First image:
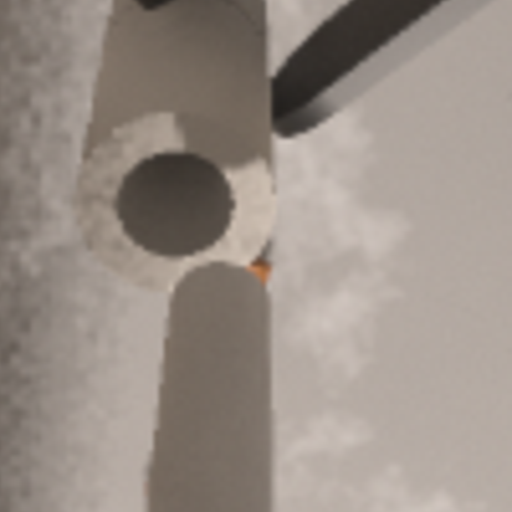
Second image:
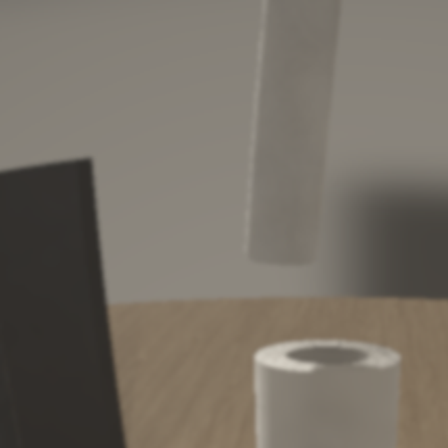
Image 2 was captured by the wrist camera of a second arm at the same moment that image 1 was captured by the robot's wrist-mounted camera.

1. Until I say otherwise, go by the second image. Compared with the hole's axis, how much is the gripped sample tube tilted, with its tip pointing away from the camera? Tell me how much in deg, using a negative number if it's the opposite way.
3.1
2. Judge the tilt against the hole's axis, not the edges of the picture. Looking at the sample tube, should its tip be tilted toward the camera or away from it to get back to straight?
toward
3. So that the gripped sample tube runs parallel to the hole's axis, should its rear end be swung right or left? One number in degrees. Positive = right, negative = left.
-4.0
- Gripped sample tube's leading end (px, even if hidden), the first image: [220, 304]
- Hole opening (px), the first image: [175, 205]
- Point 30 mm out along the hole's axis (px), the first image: [164, 370]
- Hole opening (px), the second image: [327, 354]
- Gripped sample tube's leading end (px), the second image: [280, 260]
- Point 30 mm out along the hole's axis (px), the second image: [331, 106]
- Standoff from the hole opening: 11.6 mm
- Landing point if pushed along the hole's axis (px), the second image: [281, 354]
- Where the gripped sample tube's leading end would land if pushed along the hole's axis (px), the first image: [221, 245]
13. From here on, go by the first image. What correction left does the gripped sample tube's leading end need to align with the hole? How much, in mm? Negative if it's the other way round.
4.1
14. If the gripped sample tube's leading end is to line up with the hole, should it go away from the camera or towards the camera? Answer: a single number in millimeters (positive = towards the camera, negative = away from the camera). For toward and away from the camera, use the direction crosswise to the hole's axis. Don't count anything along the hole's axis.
3.7
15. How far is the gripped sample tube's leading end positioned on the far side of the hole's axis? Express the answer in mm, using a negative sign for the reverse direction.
3.7
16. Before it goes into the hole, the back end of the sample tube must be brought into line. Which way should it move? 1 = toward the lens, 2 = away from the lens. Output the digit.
2
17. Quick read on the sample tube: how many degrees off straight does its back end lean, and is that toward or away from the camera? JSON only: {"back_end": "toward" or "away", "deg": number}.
{"back_end": "toward", "deg": 5.0}
